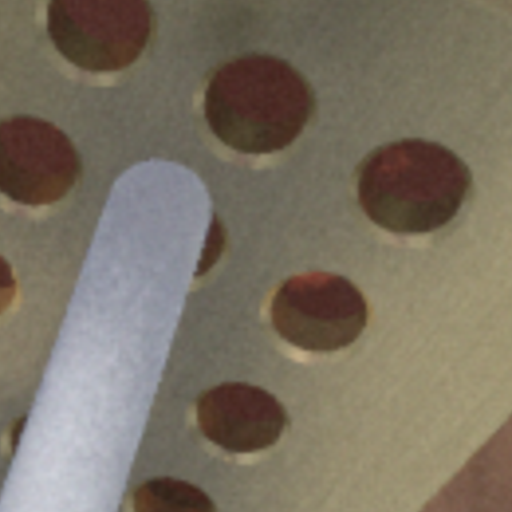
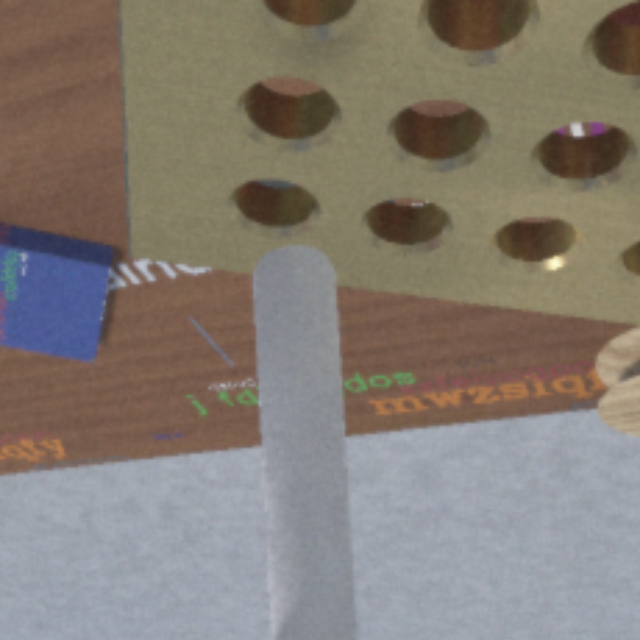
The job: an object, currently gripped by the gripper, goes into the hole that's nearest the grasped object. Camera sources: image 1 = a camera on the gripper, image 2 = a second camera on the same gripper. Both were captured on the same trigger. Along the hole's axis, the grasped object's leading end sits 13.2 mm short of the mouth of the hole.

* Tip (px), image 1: (162, 198)
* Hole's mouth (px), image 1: (254, 112)
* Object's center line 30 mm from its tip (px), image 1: (65, 484)
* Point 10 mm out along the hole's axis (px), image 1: (229, 181)
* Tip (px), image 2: (293, 268)
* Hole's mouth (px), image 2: (288, 116)
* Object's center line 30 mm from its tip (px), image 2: (309, 550)
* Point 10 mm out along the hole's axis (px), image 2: (280, 210)
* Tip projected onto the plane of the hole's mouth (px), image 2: (303, 147)
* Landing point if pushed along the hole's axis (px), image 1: (198, 107)
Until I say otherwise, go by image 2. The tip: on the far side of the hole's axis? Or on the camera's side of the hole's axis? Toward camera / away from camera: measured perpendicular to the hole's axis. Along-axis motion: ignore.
Far side
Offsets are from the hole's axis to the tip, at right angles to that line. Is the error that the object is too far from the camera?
Yes
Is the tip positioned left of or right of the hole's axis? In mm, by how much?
Right, 1.7 mm
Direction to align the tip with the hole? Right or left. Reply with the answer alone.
Left
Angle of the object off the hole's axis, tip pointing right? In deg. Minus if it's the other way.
-7.3
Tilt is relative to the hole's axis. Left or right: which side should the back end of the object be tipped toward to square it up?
Left
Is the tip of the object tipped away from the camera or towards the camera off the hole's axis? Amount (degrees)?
Away, 2.4 degrees
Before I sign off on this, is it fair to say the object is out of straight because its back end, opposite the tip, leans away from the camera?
No
